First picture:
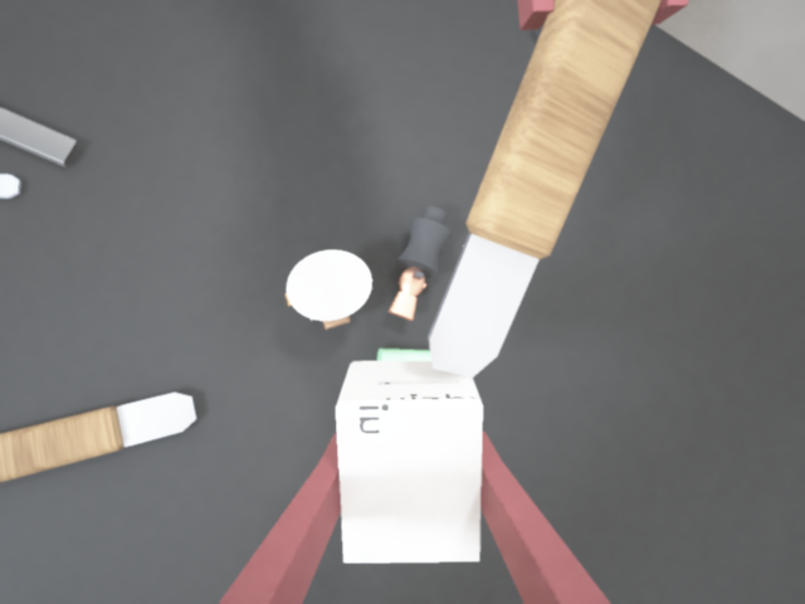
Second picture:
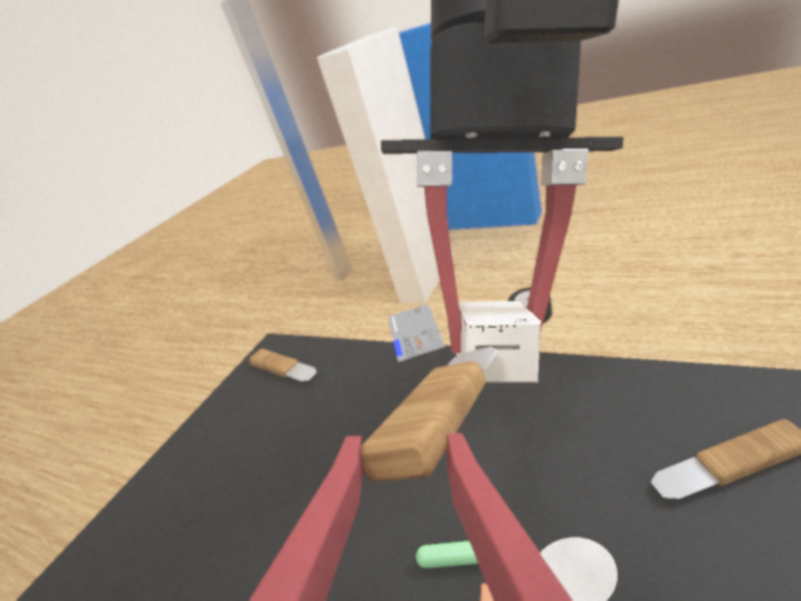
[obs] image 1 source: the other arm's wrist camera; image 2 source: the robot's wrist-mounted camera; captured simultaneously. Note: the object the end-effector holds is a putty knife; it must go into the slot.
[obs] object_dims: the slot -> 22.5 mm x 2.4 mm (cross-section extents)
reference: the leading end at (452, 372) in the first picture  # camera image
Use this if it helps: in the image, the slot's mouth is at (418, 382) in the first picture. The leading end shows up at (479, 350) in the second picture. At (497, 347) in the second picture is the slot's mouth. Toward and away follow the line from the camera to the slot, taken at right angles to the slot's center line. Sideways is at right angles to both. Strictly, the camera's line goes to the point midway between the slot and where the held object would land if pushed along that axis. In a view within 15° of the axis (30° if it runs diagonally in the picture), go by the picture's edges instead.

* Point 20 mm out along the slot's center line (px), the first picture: (417, 312)
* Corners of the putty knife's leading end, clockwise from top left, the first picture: (432, 367), (470, 376), (472, 377), (433, 368)
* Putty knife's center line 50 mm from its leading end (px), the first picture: (524, 199)
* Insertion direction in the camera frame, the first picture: [0.02, 0.98, 0.21]
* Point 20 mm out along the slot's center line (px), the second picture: (505, 361)
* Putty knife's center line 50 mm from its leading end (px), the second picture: (449, 388)
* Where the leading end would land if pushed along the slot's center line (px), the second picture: (478, 348)
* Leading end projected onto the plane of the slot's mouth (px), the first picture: (452, 381)
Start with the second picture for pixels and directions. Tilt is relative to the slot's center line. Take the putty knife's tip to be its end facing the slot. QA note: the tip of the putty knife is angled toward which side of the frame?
Right
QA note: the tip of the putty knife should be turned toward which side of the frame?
Left
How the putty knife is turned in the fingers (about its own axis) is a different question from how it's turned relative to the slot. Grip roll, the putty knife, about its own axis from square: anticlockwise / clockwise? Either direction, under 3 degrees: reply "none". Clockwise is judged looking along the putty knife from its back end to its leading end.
Anticlockwise
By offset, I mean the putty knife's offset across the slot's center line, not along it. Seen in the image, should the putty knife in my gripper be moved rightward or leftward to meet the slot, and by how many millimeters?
Rightward, 9 mm
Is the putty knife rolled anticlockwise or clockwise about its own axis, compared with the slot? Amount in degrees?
Anticlockwise, 19 degrees
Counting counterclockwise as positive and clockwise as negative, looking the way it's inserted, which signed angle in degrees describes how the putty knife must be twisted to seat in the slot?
-19°
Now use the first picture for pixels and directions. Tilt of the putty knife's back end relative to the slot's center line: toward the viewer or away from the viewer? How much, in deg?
Away, 2 degrees
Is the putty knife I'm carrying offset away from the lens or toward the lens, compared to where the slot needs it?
It's offset away from the lens.
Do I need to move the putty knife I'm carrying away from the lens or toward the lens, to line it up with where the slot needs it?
I need to move it toward the lens.
